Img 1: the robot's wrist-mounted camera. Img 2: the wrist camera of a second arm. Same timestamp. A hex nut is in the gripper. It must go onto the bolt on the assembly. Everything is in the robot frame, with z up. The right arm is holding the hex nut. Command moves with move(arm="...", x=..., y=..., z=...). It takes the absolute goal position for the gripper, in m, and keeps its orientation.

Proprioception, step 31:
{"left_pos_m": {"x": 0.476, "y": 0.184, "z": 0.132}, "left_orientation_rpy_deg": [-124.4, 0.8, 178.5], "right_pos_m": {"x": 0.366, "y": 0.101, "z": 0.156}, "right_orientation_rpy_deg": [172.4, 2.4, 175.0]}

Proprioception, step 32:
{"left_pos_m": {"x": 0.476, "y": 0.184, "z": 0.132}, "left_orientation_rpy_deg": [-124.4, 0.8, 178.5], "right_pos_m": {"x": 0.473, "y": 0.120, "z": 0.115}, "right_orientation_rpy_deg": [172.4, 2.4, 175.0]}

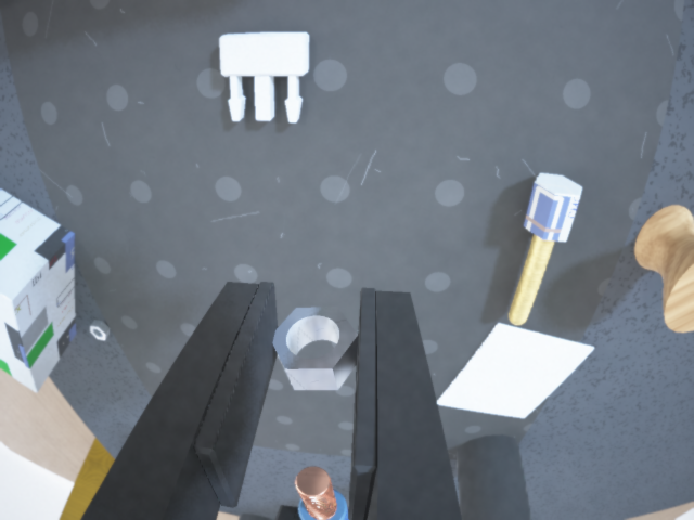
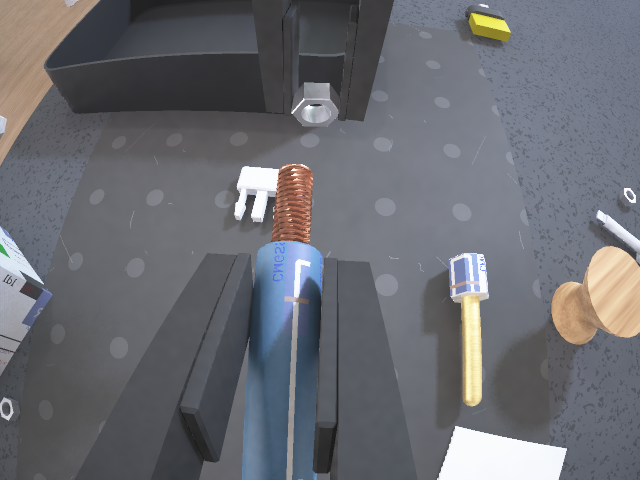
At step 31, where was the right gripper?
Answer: {"x": 0.366, "y": 0.101, "z": 0.156}
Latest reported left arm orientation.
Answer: [-124.4, 0.8, 178.5]
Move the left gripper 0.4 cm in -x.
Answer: move(arm="left", x=0.472, y=0.184, z=0.132)
